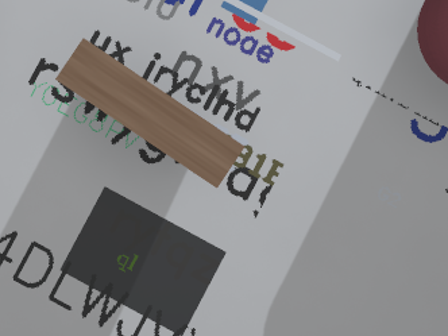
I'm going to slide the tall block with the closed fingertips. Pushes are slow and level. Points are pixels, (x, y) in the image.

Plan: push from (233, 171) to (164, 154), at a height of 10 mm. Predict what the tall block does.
It slides, and turns clockwise by about 20° (seen from above).
